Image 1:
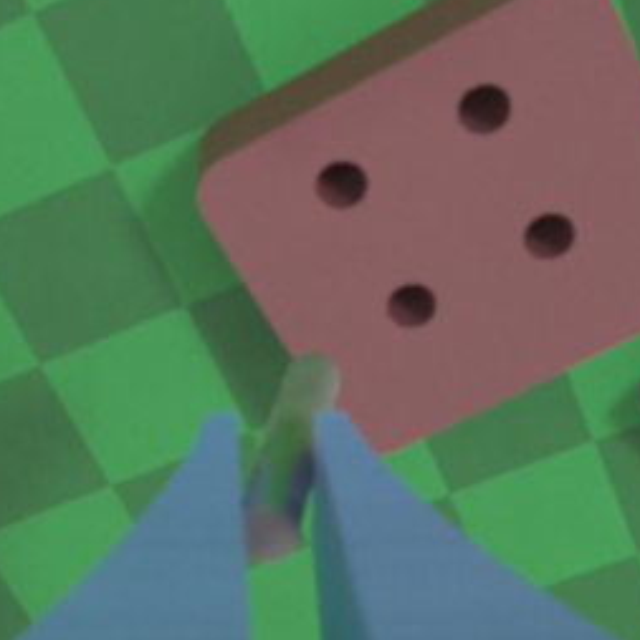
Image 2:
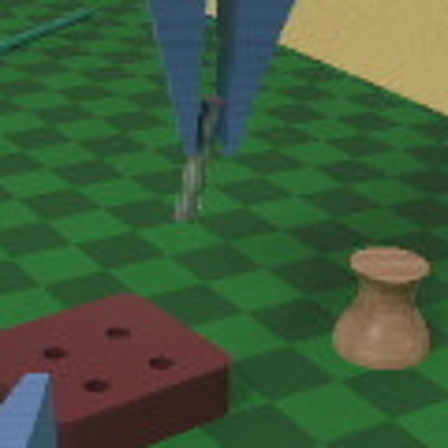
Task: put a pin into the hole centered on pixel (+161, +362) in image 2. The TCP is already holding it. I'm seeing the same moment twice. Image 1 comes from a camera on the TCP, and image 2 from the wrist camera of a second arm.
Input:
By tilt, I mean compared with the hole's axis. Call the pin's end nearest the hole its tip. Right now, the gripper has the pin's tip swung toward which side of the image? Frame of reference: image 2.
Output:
Left

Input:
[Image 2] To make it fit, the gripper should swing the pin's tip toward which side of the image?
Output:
Right

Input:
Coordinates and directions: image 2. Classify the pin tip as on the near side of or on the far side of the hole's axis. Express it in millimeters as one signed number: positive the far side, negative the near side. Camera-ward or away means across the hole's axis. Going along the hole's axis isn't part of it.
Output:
6.8

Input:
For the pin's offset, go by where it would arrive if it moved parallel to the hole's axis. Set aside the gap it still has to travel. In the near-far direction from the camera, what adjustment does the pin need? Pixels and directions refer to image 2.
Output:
Move it nearer the camera.

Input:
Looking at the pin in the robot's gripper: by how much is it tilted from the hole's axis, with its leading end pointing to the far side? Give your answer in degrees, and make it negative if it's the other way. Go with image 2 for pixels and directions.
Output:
1

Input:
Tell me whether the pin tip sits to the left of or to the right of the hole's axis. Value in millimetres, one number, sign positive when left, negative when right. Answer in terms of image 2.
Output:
-4.7

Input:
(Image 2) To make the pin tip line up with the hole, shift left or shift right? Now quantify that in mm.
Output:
left, 4.7 mm
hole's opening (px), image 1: [341, 186]
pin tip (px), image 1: [313, 376]
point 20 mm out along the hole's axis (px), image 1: [357, 256]
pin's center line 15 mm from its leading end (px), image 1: [291, 448]
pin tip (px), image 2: [184, 218]
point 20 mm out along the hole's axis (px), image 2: [162, 288]
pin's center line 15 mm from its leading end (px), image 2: [199, 160]
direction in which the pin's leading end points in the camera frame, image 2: [-0.24, 0.84, 0.48]
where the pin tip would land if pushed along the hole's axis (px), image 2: [181, 349]
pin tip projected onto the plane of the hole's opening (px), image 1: [294, 234]

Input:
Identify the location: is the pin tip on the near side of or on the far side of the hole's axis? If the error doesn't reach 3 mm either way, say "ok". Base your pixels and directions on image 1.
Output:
far side

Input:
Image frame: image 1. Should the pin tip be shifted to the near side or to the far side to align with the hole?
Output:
near side
